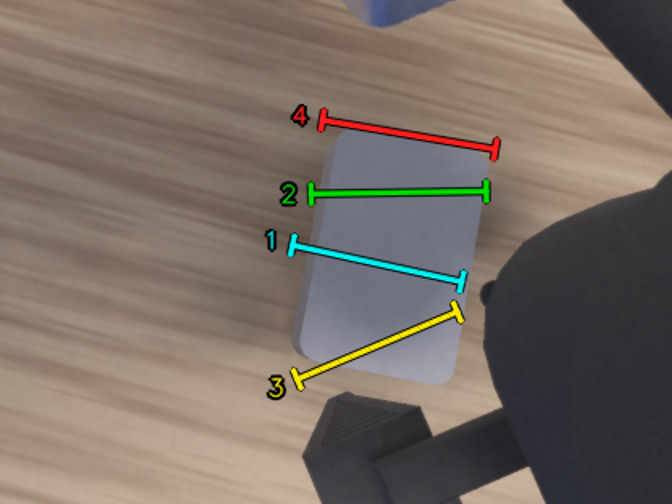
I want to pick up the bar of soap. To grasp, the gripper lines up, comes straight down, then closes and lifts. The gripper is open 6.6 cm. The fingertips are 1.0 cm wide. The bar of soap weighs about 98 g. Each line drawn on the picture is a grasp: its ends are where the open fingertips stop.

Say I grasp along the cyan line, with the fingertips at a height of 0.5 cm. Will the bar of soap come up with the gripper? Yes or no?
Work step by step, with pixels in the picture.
Open fingertips: (292, 245) and (461, 281)
Way in: clear.
The fingers overlap it by 2.0 cm from their tips.
Width at the pads: 5.5 cm
Once gripped, the pads press on it head-on.
Weight: about 98 g
Center of mass: (387, 256), 0.3 cm horizontally from the middle of where it's gripped
The pads can hold that.
Answer: Yes
